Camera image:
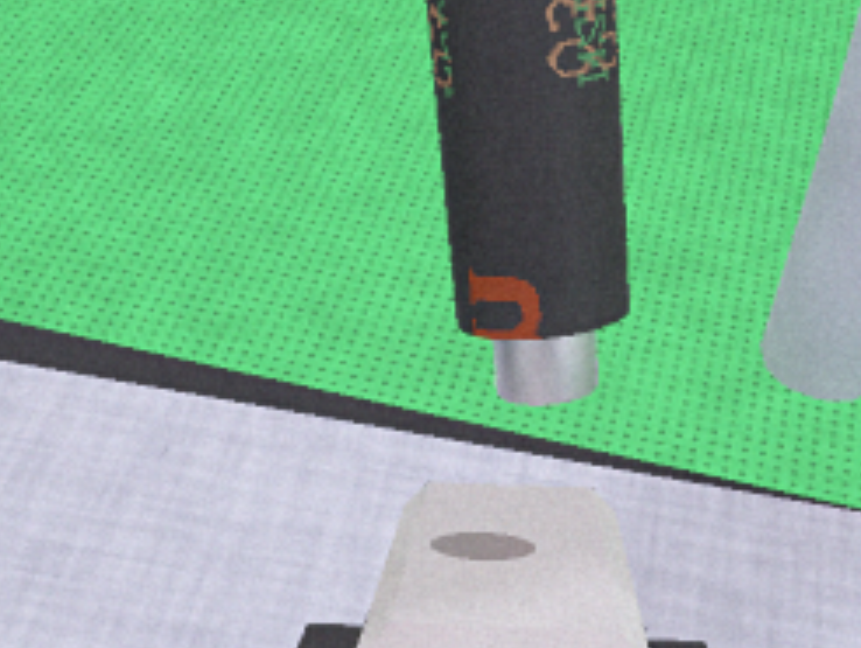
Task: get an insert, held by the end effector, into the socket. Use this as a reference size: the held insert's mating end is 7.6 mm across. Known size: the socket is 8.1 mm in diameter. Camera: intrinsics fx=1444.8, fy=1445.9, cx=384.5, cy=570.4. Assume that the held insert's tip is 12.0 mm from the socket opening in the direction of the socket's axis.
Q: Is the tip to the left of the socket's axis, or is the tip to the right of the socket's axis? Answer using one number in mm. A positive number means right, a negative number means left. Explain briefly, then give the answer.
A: Tip at [547, 389], socket at [482, 545]
Gap along the axis ≈ 12.0 mm
Pushed straight in, it lands at [539, 545]
Its miss has a component of 56.9 px right
Scale that way ≈ 13.09 px/mm
Offset = 56.9 / 13.09 = 4.3 mm
Answer: 4.3

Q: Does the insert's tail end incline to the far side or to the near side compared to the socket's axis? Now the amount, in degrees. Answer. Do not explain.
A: near side, 9°

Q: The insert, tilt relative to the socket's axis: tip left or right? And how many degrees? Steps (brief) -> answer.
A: Tip at [547, 389]
20 mm back along its center line: [528, 111]
If it were straight, that would be at [561, 107]
The difference has a component of 33.7 px left
At about 14.42 px/mm, that's 33.7 / 14.42 = 2.3 mm
Its tail end leans asin(2.3 / 20) = 7° that way, so its tip points right
Answer: right, 7°
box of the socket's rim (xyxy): [430, 532, 535, 560]
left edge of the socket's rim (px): [430, 543]
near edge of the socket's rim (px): [481, 560]
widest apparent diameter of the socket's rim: 105 px
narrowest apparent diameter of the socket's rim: 28 px
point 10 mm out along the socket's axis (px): [487, 416]
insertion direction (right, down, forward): [-0.02, 0.96, 0.28]
